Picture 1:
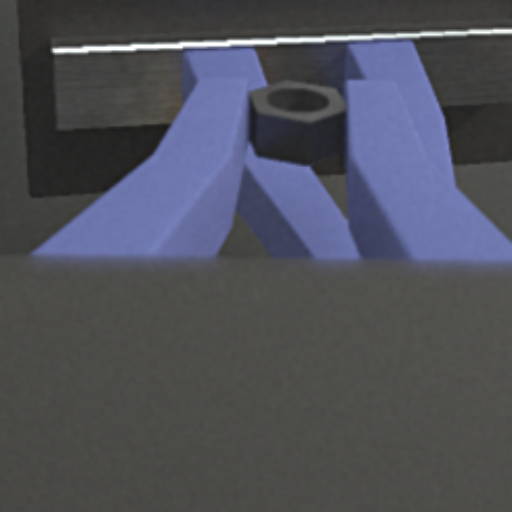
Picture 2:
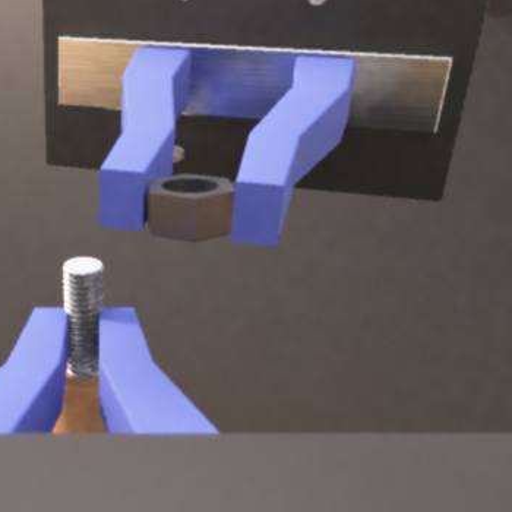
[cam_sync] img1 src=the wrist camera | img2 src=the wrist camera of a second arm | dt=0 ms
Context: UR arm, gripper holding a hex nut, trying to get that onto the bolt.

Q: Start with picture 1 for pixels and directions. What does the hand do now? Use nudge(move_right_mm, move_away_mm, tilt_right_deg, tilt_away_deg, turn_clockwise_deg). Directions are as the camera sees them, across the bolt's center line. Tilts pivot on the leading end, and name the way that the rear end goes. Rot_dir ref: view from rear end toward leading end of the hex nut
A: nudge(23.6, -16.1, -2, 2, 0)
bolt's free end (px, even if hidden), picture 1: [460, 320]
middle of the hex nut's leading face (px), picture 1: [295, 144]
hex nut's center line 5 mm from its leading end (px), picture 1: [297, 112]
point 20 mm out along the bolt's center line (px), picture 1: [471, 179]
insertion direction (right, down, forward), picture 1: [-0.03, 0.96, 0.29]
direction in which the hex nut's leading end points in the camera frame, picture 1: [-0.07, 0.94, 0.33]
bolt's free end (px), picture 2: [83, 264]
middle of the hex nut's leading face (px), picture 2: [189, 227]
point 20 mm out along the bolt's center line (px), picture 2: [82, 165]
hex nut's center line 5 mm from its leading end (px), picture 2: [189, 196]
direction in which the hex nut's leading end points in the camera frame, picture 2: [0.03, 0.93, 0.37]
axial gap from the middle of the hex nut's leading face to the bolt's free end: 16.6 mm
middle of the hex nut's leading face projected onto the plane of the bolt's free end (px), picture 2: [183, 320]
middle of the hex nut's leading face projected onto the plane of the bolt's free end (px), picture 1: [292, 249]
